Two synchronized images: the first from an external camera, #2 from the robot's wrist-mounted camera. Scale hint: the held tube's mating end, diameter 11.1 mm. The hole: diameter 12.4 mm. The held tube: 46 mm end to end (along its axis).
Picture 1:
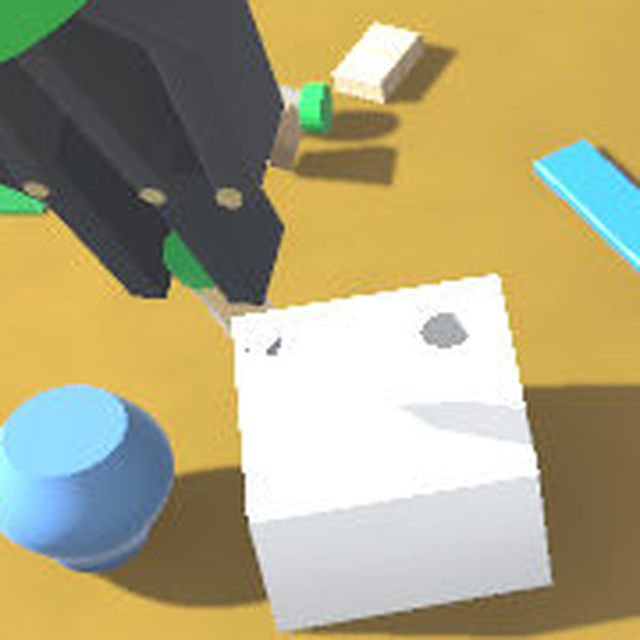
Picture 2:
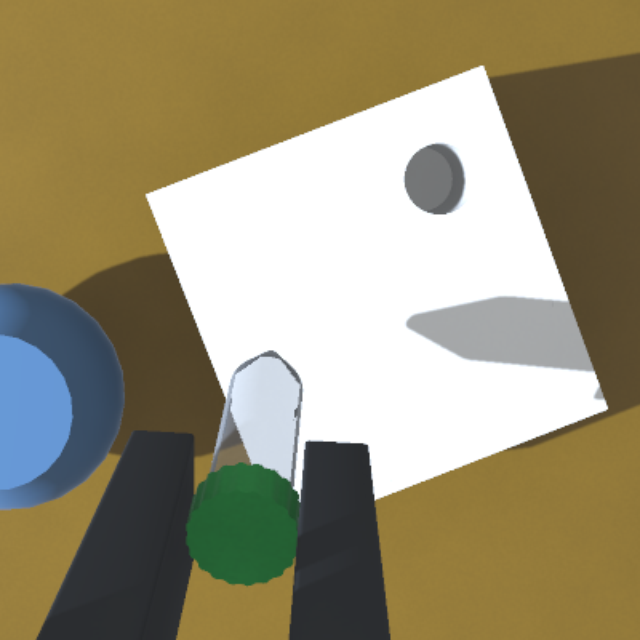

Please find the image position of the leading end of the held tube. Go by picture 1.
x=273, y=350

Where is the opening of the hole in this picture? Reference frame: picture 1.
x=447, y=329

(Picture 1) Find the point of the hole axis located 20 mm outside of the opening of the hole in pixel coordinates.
x=436, y=266

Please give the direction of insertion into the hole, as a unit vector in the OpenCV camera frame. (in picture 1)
[0.03, 0.71, 0.71]

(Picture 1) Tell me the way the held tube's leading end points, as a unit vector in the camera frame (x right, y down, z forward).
[0.17, 0.45, 0.88]

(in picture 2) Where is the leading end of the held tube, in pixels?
x=271, y=358

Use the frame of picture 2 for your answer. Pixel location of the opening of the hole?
x=439, y=179

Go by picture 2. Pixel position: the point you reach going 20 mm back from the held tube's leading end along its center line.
x=260, y=424

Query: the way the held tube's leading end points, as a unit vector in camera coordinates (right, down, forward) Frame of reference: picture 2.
[0.06, -0.38, 0.92]

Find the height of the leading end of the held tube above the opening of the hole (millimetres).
17.5

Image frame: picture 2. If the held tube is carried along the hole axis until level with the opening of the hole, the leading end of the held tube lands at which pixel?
x=268, y=342

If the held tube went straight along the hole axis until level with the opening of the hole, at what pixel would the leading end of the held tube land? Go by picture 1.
x=286, y=405

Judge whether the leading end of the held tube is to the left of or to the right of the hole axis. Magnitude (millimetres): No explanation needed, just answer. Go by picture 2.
29.9 mm left

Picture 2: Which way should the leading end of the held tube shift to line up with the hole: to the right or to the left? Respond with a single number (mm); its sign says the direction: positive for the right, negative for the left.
29.9

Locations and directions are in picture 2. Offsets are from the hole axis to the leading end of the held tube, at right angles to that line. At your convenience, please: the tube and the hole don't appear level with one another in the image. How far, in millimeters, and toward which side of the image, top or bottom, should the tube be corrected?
Toward the top, 28.5 mm

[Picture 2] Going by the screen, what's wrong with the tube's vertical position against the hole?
It's low

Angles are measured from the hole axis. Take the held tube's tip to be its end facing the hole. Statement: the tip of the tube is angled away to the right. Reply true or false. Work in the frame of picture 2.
true

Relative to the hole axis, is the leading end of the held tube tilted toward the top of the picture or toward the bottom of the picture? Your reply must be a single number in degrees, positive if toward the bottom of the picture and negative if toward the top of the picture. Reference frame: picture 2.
-19

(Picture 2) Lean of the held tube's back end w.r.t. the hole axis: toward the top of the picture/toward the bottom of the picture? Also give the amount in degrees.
19° down
